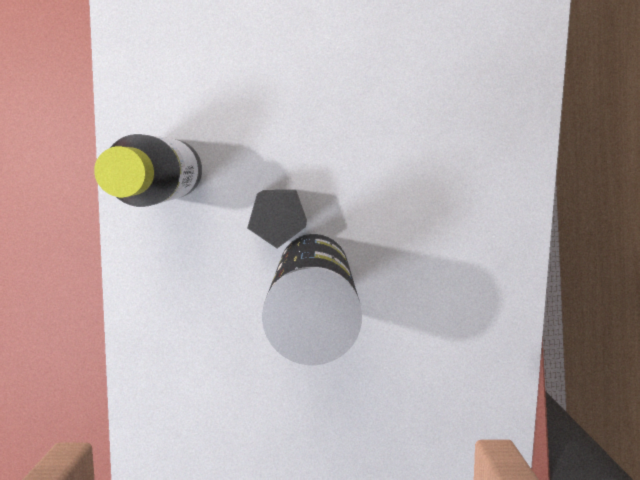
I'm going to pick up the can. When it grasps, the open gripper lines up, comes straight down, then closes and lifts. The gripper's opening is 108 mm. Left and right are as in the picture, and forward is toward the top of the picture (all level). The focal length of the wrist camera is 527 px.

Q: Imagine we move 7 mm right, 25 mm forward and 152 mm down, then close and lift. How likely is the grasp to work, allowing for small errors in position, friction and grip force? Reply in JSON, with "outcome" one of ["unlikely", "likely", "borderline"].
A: {"outcome": "borderline"}

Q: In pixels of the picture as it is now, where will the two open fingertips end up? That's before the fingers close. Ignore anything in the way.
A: (216, 271) and (408, 270)

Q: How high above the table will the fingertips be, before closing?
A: 113 mm

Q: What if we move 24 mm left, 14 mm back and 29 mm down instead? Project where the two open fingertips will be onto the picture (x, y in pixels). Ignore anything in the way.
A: (63, 458) and (378, 456)

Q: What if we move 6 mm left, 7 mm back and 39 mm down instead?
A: (124, 425) and (424, 423)

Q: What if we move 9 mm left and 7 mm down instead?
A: (72, 456) and (435, 454)
